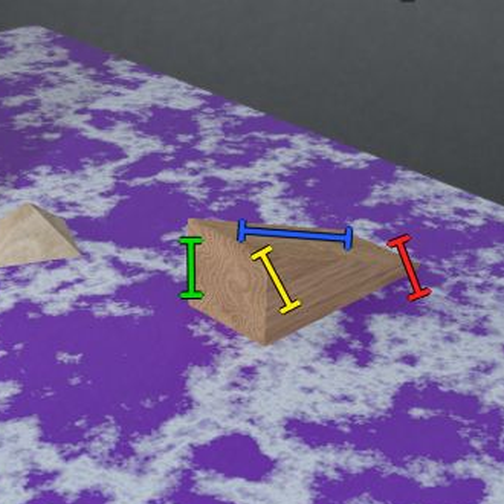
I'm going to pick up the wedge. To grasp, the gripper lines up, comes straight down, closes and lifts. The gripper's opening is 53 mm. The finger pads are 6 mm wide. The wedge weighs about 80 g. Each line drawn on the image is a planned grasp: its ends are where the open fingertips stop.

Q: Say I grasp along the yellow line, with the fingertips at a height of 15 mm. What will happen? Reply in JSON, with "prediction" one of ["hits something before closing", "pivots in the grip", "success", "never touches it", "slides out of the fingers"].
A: {"prediction": "hits something before closing"}
